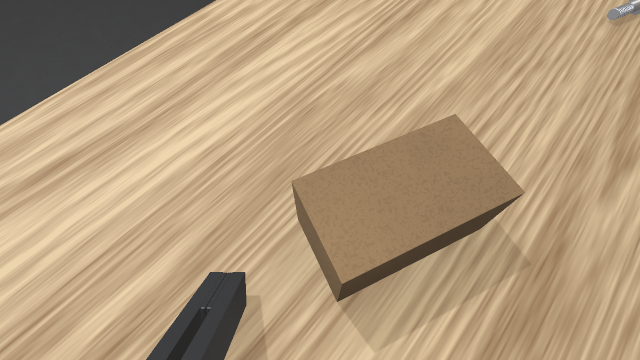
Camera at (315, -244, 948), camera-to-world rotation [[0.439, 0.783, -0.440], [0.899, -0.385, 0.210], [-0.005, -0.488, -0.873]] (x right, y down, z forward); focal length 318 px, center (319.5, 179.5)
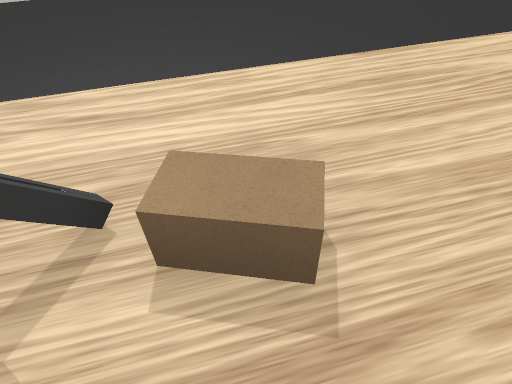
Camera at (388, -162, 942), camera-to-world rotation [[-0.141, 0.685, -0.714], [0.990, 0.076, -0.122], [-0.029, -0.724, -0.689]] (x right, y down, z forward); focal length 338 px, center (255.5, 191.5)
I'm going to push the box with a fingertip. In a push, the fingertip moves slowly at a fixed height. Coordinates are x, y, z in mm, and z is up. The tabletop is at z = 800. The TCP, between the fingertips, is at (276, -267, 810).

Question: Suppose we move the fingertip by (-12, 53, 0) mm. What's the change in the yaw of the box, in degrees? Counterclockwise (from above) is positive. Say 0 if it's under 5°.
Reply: -15
